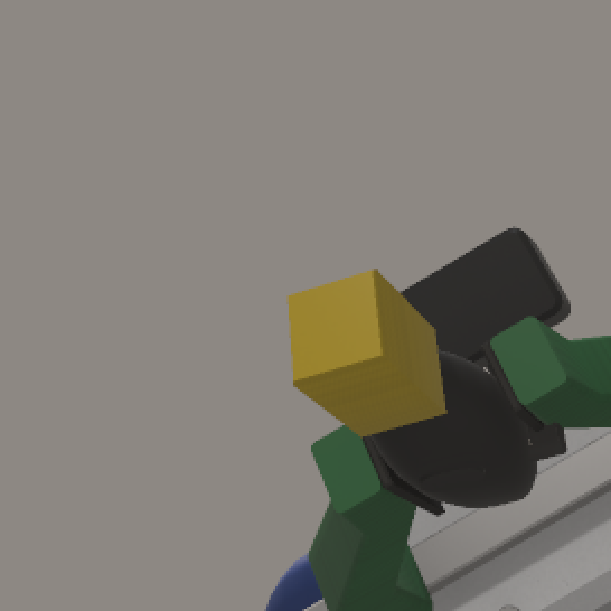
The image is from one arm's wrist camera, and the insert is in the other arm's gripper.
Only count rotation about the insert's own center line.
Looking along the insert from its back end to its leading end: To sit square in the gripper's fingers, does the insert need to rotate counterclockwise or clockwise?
Clockwise
